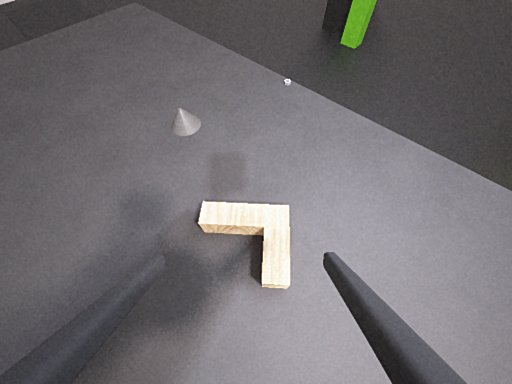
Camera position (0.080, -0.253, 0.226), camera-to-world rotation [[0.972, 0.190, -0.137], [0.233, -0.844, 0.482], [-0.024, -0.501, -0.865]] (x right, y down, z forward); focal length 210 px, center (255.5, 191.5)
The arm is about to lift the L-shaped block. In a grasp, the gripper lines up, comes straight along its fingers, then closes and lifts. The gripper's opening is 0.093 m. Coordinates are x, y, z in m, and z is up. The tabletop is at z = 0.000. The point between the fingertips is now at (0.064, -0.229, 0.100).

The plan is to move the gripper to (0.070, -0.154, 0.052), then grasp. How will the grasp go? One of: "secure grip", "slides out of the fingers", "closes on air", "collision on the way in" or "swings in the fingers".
closes on air

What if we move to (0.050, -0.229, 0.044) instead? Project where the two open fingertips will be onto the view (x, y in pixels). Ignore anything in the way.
(176, 272) and (288, 270)

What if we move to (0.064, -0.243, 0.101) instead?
(152, 286) and (322, 283)
